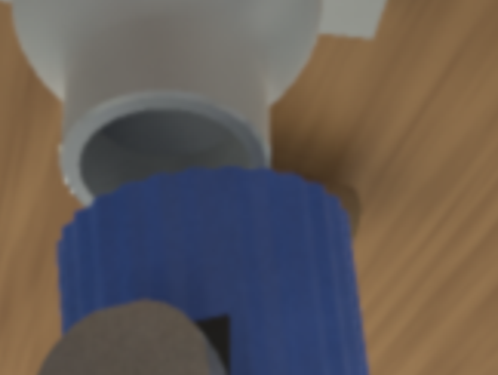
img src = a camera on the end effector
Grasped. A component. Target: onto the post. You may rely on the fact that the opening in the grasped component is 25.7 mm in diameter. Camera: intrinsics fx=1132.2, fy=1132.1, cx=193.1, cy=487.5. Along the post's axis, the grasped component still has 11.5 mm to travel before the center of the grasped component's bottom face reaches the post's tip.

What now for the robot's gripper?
Swing the component's tail end 5.0 degrees left and 9.8 degrees closer to the camera, pivoting on its leading end. Shift the component 4 mm left and 2 mm farther from the camera. Then slide it straight on.
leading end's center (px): [203, 243]
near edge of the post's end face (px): [163, 97]
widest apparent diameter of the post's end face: 201 px
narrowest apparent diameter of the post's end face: 135 px
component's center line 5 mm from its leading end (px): [207, 286]
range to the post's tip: 13.3 cm
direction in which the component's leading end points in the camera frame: [-0.09, -0.96, 0.25]
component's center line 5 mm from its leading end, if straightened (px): [203, 282]
